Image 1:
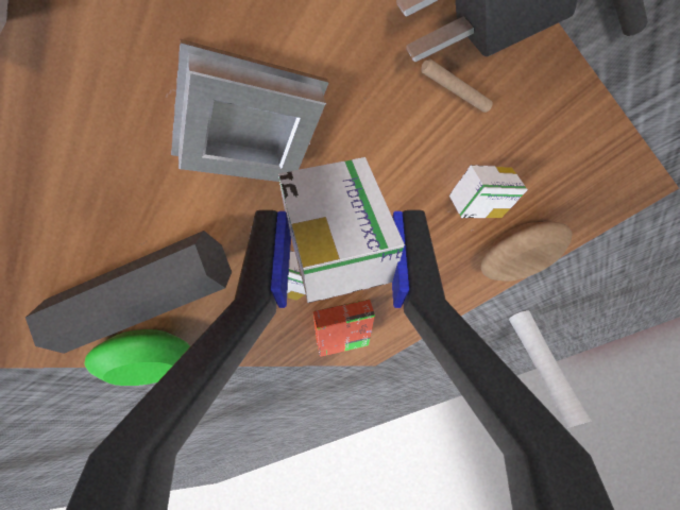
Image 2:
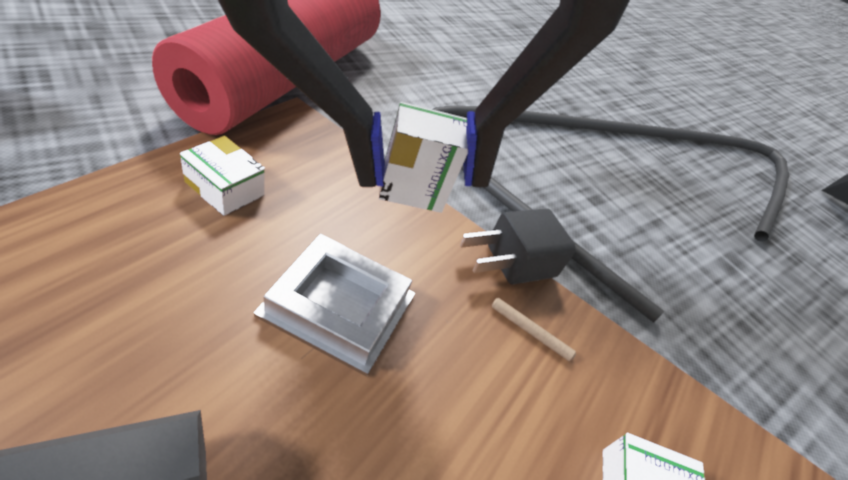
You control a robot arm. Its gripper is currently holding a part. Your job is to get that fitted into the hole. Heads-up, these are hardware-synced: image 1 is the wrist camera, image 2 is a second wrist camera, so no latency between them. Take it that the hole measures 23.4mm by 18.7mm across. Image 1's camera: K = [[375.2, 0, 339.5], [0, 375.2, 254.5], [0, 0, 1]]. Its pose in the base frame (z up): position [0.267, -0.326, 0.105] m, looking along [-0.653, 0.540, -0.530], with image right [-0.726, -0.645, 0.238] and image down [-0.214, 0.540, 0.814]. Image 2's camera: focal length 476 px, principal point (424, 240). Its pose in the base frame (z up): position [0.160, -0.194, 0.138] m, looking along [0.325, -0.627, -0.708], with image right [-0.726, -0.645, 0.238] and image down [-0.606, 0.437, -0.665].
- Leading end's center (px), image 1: (323, 187)
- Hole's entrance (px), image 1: (250, 138)
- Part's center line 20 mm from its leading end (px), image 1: (348, 260)
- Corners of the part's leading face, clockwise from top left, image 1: (278, 173), (365, 156), (360, 200), (285, 215)
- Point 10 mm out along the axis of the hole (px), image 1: (254, 160)
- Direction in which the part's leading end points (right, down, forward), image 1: [-0.27, -0.81, 0.51]
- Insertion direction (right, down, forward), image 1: [-0.24, -0.81, 0.53]
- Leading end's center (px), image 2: (411, 190)
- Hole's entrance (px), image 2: (342, 287)
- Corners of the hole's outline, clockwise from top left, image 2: (326, 253), (386, 284), (360, 324), (295, 290)
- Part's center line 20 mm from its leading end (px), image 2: (429, 135)
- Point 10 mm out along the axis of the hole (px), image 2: (346, 268)
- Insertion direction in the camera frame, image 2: [-0.24, 0.67, 0.71]
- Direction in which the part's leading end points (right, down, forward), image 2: [-0.27, 0.65, 0.71]
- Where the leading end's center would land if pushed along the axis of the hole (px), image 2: (388, 266)
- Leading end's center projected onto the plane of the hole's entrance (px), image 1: (295, 94)

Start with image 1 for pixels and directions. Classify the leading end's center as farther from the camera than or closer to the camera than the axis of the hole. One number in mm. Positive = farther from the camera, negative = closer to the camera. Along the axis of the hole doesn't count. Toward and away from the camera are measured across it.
-11

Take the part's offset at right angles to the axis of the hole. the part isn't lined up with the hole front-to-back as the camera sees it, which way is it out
forward, toward the camera

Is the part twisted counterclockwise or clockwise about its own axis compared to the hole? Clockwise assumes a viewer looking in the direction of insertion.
Counterclockwise

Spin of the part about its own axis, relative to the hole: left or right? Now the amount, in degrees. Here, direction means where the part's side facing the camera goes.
Left, 23°

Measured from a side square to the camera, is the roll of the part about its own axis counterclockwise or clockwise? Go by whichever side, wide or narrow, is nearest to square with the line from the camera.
Clockwise

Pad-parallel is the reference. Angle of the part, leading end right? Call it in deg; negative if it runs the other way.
-16

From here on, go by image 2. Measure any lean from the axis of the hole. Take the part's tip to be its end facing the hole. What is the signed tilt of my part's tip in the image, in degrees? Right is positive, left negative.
-2°

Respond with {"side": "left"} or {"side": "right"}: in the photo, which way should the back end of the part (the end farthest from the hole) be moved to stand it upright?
{"side": "left"}
